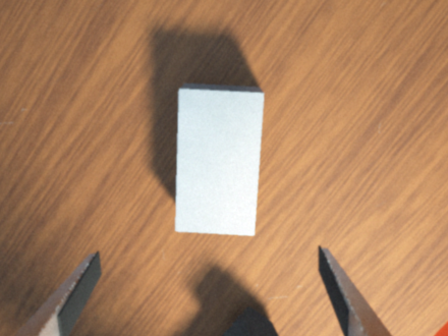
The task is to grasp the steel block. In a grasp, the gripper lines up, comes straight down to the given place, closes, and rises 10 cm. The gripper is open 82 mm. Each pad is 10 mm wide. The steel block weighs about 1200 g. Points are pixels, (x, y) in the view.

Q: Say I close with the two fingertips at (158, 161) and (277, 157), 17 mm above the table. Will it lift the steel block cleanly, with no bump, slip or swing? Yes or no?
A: Yes
